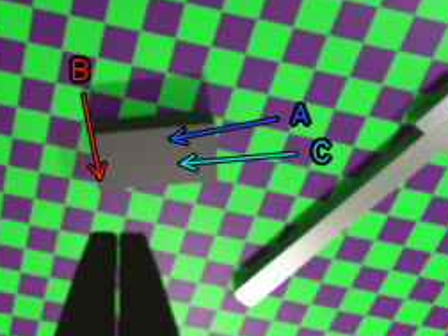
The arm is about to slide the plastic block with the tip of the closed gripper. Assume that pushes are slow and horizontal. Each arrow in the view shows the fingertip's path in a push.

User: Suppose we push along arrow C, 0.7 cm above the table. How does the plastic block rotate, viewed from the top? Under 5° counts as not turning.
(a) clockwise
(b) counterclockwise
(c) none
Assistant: a
